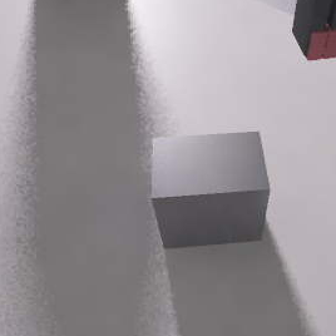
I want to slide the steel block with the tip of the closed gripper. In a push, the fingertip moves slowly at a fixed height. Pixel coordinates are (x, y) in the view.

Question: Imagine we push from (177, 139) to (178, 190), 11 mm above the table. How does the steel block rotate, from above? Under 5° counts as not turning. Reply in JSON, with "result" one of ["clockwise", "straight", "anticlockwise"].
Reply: {"result": "anticlockwise"}
